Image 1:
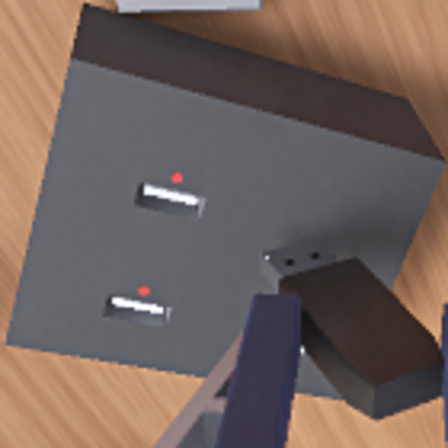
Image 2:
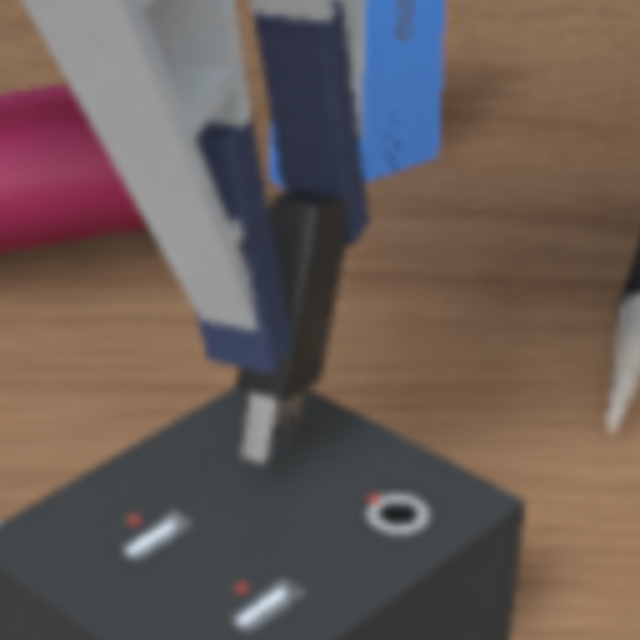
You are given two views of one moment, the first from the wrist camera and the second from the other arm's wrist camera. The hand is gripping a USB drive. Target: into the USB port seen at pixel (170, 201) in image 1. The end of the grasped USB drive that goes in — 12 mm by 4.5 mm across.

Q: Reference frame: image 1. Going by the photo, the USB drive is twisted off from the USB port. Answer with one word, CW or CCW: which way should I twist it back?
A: CW
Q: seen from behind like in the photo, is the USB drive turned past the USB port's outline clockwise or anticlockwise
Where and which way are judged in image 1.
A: anticlockwise
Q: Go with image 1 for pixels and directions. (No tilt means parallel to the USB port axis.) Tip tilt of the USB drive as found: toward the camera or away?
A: As found, the tip is tilted 4° toward the camera.
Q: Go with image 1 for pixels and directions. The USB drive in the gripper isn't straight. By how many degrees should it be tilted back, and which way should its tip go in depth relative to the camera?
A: 4°, tip away from the camera
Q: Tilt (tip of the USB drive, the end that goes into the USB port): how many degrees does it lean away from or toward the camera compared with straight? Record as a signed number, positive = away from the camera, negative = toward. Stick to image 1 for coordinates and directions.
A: -4°
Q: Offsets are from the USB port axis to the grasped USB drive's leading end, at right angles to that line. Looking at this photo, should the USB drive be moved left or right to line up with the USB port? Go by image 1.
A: It should be moved left.
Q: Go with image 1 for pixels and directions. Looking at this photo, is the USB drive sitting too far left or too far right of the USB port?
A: It's sitting too far right.
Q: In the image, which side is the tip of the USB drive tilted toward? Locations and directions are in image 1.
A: Left
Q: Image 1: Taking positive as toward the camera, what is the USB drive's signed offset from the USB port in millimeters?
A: -11.6 mm
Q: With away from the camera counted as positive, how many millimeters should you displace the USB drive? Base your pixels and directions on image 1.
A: -11.6 mm
